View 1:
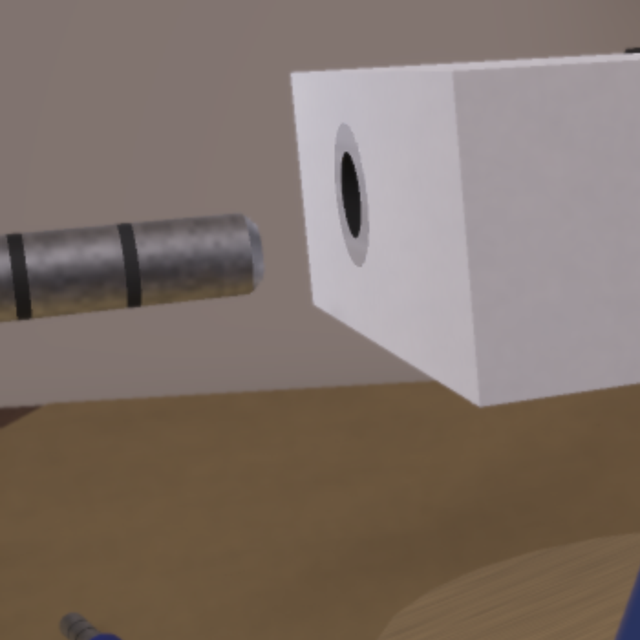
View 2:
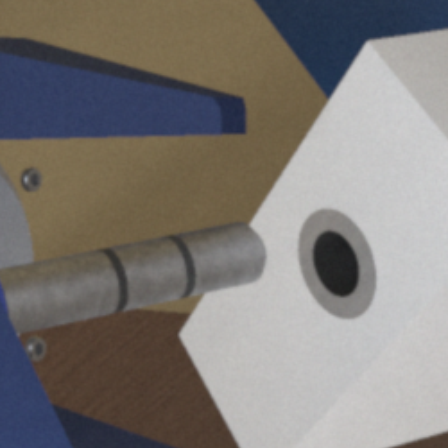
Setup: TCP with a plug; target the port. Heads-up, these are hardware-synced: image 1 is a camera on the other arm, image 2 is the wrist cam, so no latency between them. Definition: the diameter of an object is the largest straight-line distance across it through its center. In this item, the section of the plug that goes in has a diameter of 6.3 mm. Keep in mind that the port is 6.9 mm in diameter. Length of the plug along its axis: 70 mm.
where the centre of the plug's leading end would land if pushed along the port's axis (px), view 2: [314, 237]
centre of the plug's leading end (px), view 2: [252, 250]
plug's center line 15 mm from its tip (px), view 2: [124, 277]
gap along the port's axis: 8 mm
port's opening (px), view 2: [335, 263]

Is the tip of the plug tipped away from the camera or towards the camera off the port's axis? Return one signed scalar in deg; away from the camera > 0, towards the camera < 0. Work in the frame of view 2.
0
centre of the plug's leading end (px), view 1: [258, 252]

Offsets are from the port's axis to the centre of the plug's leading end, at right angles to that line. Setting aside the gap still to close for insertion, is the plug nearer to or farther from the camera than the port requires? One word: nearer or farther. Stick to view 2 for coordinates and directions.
farther

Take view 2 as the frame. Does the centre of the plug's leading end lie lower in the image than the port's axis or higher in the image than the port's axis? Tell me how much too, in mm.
3 mm higher
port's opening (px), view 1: [351, 195]
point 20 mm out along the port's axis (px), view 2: [167, 300]
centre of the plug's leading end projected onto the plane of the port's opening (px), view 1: [357, 242]
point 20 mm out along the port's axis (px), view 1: [80, 219]
